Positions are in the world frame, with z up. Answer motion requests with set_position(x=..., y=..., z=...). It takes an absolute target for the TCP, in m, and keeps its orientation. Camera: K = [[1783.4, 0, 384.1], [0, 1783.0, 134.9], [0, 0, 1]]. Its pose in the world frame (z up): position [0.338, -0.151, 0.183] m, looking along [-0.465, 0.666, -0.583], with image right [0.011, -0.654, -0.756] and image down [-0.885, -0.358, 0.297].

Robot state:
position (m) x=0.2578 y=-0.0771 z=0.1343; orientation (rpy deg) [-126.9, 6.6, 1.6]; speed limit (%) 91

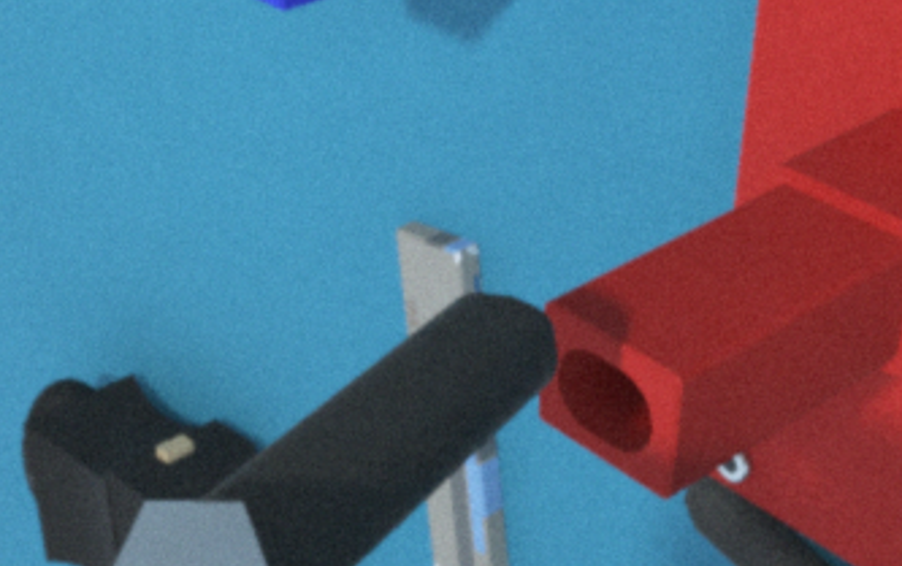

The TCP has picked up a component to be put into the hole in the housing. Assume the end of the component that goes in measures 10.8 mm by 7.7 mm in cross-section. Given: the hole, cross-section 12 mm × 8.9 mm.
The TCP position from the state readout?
x=0.2578 y=-0.0771 z=0.1343
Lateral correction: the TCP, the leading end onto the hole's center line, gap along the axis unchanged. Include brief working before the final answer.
Now at x=0.2578 y=-0.0771 z=0.1343
Move by x=-0.0136 y=0.0000 z=0.0000
x: 0.2578 - 0.0136 = 0.2442
y: -0.0771 + 0.0000 = -0.0771
z: 0.1343 + 0.0000 = 0.1343
So: set_position(x=0.2442, y=-0.0771, z=0.1343)
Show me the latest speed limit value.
91%
